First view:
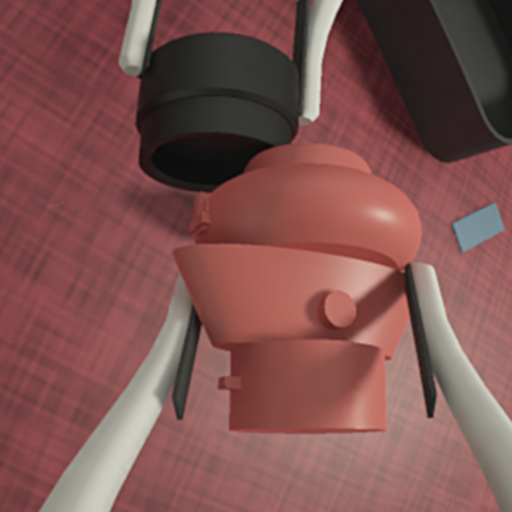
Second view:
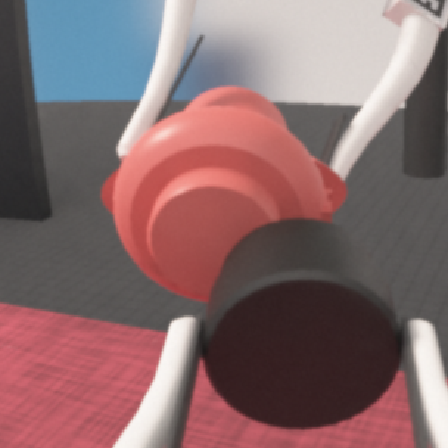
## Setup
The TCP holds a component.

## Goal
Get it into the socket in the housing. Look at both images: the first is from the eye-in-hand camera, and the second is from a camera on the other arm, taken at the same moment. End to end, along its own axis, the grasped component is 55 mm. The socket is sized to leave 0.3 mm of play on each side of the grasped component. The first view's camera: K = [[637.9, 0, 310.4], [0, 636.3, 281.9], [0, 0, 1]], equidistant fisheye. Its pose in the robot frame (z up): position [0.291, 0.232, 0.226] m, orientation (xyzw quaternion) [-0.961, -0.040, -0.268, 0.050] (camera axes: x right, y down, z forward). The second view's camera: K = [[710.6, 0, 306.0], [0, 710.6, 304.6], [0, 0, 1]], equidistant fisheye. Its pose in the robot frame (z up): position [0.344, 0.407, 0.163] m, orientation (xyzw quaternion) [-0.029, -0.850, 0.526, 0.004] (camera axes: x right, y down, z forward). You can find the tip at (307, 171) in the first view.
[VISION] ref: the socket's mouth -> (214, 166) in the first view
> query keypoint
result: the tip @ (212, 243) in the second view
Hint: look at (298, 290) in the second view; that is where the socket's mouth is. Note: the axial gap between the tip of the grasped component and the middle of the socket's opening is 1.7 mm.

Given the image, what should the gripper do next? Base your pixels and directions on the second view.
Move the component 18.1 mm right and 9.6 mm away from the camera. Then slide it straight in.
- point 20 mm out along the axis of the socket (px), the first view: (210, 253)
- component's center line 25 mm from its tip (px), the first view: (307, 281)
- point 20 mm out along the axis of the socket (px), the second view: (295, 244)
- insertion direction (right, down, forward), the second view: [0.04, 0.55, -0.83]
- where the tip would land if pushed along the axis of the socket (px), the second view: (212, 247)
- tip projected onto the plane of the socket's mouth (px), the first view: (307, 164)
